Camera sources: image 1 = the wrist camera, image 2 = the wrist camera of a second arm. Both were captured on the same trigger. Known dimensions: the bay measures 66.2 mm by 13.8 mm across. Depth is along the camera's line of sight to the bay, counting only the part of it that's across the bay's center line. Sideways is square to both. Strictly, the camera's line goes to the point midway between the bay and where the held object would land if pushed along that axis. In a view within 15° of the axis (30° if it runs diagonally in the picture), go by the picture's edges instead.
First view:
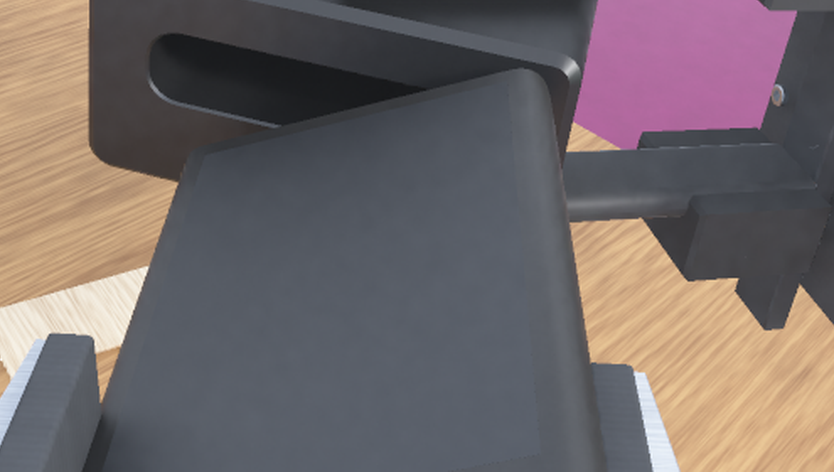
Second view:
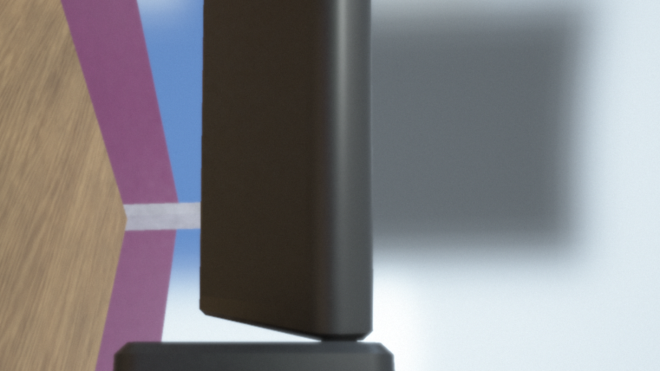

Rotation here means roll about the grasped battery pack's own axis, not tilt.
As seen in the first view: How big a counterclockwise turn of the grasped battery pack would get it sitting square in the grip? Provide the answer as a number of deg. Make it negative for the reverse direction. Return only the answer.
-19
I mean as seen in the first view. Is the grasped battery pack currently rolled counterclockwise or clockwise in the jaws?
counterclockwise
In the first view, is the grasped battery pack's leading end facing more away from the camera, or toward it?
away
